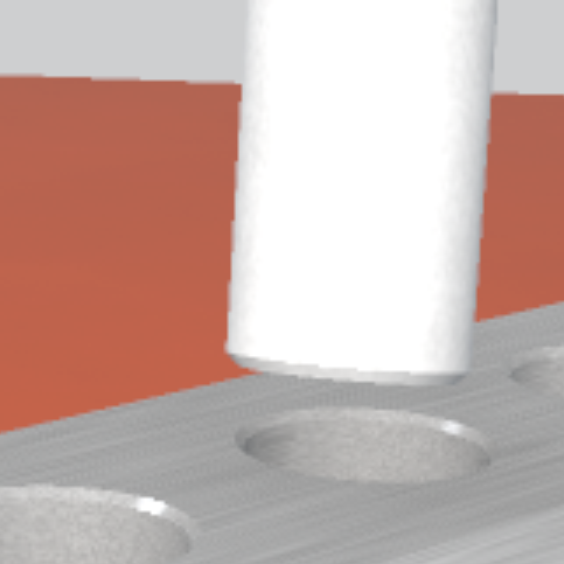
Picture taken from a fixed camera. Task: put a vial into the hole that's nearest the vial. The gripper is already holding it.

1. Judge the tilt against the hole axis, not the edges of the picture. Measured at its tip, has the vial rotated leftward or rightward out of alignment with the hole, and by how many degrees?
Leftward, 2°
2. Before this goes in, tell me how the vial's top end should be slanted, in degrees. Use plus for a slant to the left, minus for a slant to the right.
+2°
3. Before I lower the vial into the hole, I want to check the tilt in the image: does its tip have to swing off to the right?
Yes
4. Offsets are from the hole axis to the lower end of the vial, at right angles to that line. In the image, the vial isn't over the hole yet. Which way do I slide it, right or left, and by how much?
Right, 1.8 mm
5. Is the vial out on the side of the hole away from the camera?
No
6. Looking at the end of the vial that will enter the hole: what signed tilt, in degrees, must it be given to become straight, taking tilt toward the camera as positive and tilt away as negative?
-11°
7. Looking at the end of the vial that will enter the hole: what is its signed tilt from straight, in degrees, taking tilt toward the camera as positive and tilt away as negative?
11°
